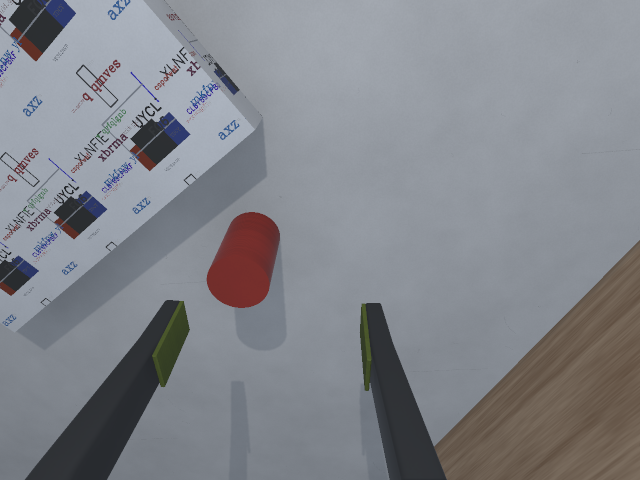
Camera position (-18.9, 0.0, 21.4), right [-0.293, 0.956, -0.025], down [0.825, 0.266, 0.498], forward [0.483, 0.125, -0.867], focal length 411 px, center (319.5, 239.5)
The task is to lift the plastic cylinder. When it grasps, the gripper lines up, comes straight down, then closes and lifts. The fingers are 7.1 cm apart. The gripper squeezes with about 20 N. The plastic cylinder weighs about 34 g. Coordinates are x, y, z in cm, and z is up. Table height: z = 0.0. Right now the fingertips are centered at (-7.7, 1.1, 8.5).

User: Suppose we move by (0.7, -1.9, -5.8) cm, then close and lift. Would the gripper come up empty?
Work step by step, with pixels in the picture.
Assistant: Open fingertips: (182, 245) and (315, 246)
Their height above the table: 2.7 cm
Way in: clear.
The fingers overlap it by 2.2 cm from their tips.
Width at the pads: 3.0 cm
Once gripped, the pads press on it about 5° from head-on.
Weight: about 34 g
Center of mass: (246, 257), 0.9 cm horizontally from the middle of where it's gripped
The pads can hold that.
Answer: No.
